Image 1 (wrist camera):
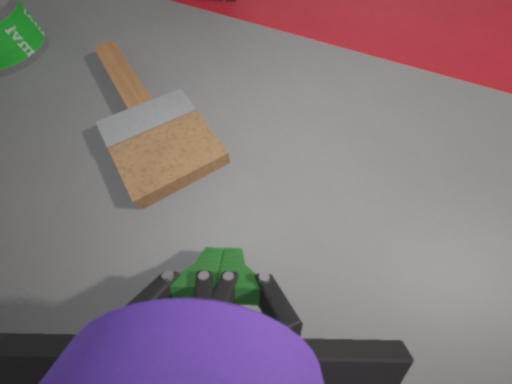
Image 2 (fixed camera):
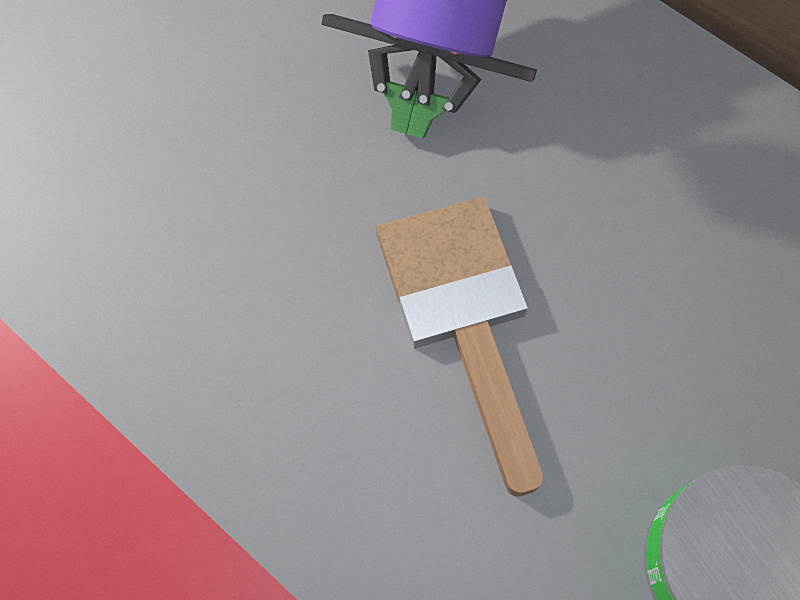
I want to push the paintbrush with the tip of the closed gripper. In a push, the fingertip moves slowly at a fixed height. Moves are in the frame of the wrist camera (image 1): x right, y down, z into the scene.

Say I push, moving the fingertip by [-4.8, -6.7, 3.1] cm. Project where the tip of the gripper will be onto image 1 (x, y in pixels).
[161, 142]

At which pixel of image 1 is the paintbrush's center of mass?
[149, 119]

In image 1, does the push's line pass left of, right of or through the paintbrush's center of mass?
Through it

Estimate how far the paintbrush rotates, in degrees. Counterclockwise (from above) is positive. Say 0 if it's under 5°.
0

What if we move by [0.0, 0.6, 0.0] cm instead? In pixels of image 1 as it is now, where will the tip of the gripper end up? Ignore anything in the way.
[224, 266]

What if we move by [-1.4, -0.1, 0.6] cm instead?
[201, 250]
